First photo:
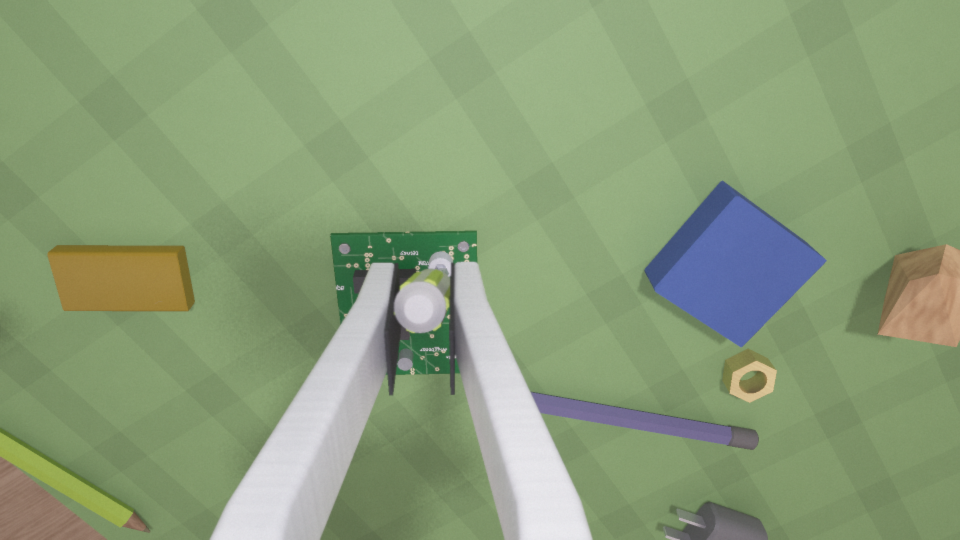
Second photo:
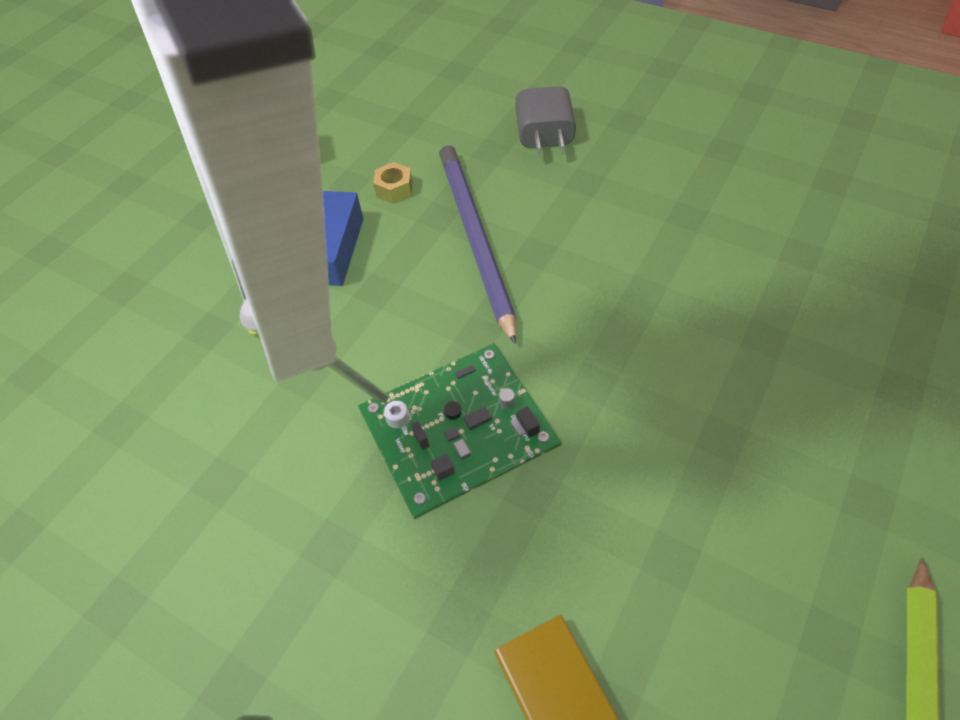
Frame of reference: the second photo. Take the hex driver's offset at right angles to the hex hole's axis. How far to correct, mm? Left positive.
-3.2 mm
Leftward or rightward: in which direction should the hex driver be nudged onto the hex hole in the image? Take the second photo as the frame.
Rightward
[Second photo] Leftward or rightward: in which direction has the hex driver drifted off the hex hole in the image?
Leftward
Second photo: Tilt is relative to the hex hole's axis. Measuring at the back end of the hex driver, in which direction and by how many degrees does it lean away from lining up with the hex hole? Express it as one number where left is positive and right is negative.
+20°
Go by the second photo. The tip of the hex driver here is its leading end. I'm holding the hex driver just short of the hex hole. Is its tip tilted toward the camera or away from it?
Away from the camera.
